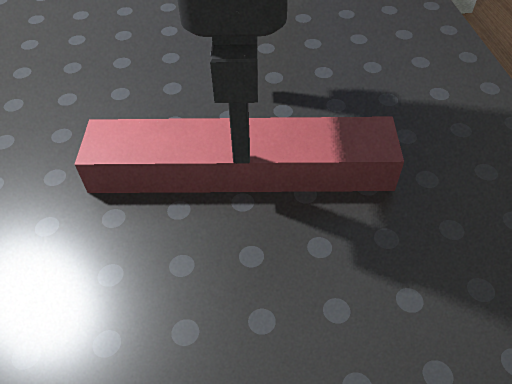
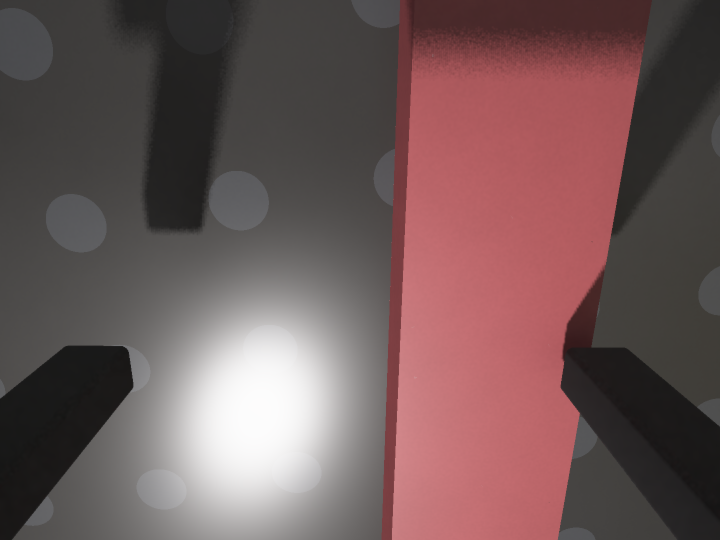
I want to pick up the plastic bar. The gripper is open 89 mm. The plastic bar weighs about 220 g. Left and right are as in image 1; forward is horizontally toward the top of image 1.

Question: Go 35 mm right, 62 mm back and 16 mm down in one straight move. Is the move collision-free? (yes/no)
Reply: no
